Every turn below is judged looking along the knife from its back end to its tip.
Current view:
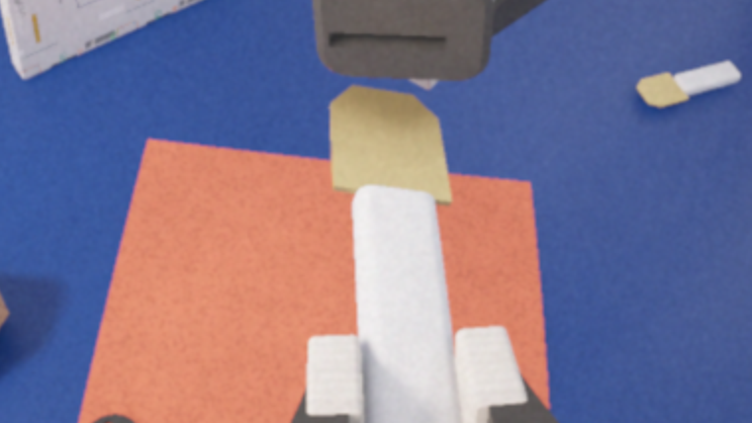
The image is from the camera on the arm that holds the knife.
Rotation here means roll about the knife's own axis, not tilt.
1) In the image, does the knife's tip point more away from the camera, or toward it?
Away
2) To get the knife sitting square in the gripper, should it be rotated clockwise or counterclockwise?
Counterclockwise
